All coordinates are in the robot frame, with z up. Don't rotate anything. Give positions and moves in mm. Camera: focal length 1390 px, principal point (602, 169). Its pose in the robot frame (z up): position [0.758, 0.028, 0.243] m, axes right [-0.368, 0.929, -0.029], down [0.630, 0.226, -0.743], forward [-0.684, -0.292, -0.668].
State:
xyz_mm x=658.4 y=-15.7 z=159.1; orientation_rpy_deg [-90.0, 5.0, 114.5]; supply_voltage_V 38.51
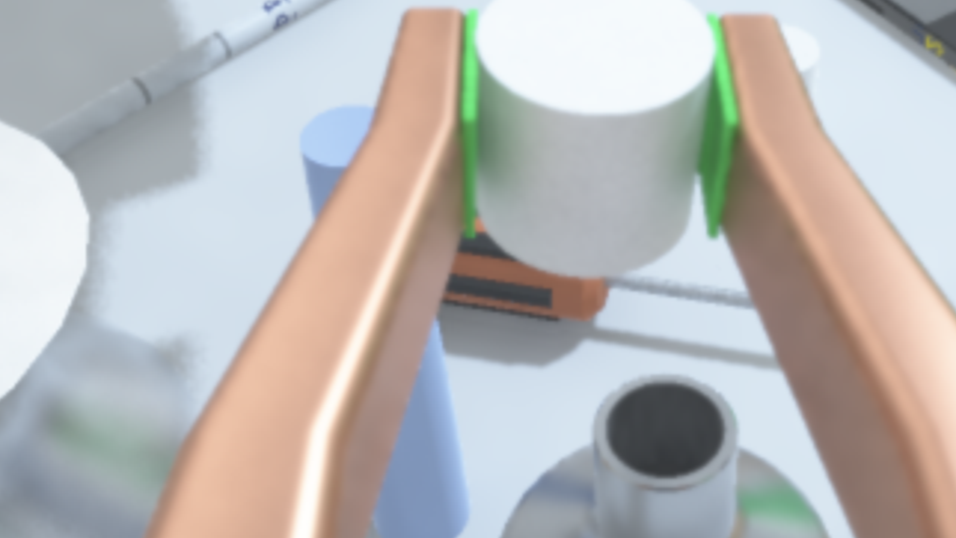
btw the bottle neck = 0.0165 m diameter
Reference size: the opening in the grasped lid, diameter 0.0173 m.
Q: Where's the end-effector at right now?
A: x=658.4 y=-15.7 z=159.1
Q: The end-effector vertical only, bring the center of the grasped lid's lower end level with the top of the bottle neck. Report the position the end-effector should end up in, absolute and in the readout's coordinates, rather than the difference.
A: x=658.4 y=-15.7 z=129.5
